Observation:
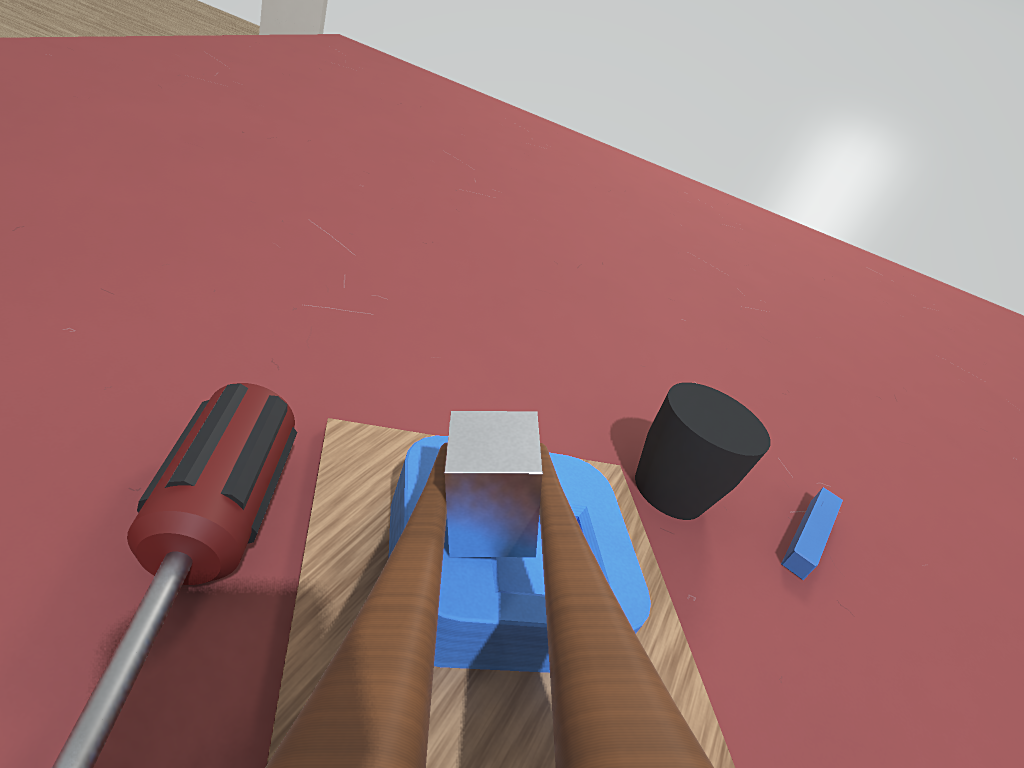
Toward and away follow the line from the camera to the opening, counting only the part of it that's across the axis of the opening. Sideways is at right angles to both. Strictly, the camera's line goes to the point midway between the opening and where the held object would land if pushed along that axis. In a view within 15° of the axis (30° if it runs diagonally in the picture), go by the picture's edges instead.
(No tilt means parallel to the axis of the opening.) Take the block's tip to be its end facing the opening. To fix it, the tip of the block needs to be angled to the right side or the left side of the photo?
It needs to be angled to the left side.
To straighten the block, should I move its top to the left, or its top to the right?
Top to the right
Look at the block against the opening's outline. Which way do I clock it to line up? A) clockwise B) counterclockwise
B
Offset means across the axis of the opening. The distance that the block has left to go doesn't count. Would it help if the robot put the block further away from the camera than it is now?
Yes
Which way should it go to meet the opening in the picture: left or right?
Right
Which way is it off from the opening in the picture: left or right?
Left
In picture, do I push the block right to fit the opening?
Yes
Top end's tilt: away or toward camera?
toward
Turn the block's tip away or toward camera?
toward
